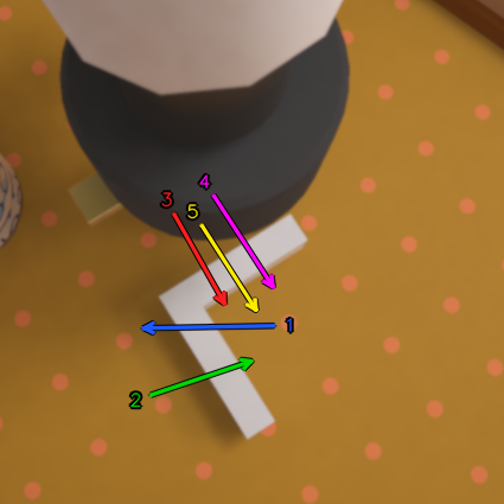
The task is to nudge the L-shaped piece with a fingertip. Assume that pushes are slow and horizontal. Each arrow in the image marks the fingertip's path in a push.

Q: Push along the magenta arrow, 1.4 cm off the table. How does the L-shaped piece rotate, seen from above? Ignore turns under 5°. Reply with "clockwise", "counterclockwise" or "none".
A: clockwise
